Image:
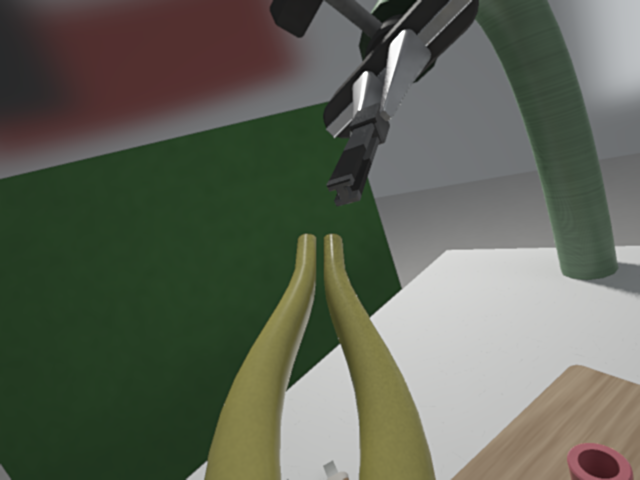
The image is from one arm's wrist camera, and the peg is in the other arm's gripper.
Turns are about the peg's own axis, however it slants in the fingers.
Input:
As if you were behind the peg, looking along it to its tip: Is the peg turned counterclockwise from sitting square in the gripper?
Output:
yes
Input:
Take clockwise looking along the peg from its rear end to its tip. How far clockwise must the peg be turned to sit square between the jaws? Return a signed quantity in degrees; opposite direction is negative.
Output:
23
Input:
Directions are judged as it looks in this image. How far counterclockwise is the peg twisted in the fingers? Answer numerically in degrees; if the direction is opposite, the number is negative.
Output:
-23
